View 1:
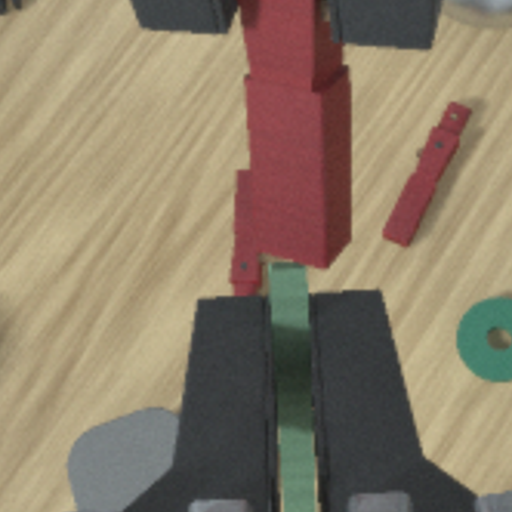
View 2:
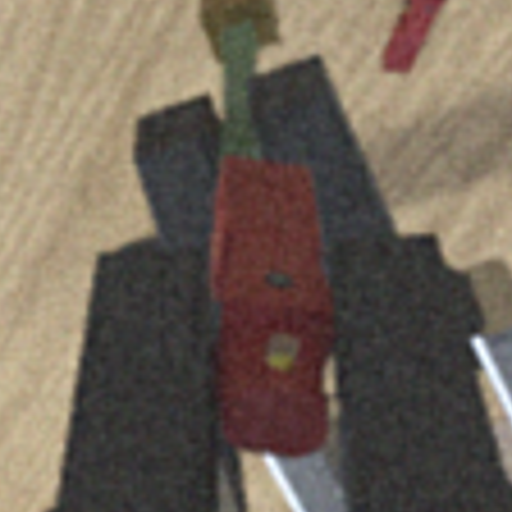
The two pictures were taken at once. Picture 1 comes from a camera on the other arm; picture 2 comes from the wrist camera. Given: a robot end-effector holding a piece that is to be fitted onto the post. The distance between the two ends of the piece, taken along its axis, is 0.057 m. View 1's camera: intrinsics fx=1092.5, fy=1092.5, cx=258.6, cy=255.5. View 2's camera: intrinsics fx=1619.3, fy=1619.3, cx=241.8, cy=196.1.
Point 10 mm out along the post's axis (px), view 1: (284, 202)
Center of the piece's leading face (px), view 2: (262, 191)
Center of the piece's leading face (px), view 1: (303, 246)
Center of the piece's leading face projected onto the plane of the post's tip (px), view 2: (261, 181)
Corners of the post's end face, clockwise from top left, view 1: (271, 263), (303, 261), (303, 268), (271, 269)
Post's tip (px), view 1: (287, 265)
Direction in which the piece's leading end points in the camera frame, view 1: [0.05, 0.80, 0.59]
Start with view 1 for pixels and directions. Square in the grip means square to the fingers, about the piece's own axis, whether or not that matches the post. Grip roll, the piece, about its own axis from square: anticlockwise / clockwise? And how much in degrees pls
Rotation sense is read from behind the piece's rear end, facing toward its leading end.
Clockwise, 13 deg
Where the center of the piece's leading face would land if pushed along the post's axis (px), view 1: (304, 267)
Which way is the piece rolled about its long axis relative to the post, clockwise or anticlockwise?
Clockwise
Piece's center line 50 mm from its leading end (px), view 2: (273, 385)
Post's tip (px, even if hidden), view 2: (243, 183)
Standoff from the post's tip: 3.4 mm
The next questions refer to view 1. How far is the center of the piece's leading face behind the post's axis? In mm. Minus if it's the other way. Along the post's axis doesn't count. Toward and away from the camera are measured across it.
-0.5
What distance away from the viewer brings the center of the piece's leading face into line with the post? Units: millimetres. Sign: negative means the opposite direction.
0.5
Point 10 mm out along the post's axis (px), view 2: (243, 213)
